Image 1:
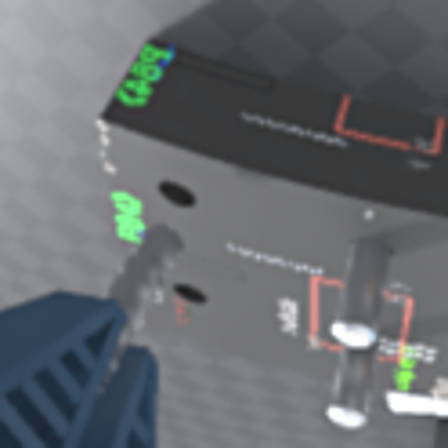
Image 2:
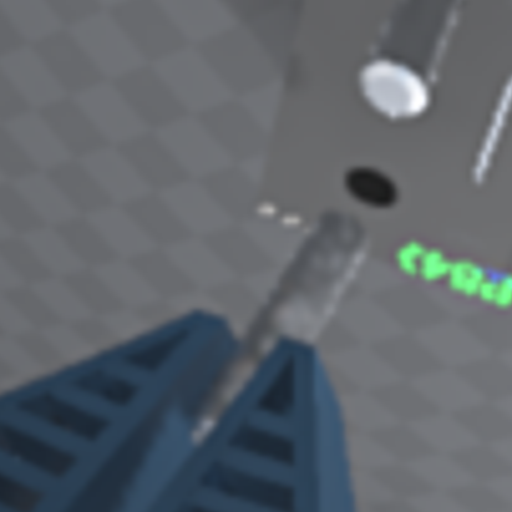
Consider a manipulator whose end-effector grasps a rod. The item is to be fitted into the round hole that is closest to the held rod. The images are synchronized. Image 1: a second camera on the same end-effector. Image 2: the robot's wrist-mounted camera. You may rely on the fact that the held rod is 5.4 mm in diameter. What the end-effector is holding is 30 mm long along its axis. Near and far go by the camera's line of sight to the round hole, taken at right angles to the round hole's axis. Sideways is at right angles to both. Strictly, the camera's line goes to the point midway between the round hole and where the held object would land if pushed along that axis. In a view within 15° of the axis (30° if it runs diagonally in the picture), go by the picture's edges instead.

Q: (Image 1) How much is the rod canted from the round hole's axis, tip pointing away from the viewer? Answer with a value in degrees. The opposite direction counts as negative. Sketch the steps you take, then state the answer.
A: Tip at (167, 234)
10 mm back along its center line: (138, 282)
If it were straight, that would be at (143, 289)
The difference has a component of 3.7 px toward the viewer
At about 3.26 px/mm, that's 3.7 / 3.26 = 1.1 mm
Its rear end leans asin(1.1 / 10) = 6° that way, so its tip points away from the viewer
So: +6
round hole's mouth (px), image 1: (177, 194)
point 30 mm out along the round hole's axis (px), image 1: (103, 361)
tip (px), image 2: (347, 226)
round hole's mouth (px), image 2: (371, 187)
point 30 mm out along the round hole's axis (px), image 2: (294, 402)
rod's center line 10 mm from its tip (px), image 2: (306, 292)
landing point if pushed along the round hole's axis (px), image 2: (366, 176)
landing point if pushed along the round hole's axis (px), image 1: (185, 194)

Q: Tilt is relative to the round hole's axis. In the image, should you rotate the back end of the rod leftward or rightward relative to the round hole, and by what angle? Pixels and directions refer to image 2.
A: Rightward, 8°

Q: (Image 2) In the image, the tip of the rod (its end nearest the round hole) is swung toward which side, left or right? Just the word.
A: right

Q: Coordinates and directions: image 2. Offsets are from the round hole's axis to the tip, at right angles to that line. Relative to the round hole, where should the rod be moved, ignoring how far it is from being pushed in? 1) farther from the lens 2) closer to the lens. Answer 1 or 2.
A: 1

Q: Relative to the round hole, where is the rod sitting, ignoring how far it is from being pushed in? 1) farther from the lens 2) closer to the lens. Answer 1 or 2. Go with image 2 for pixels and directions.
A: 2
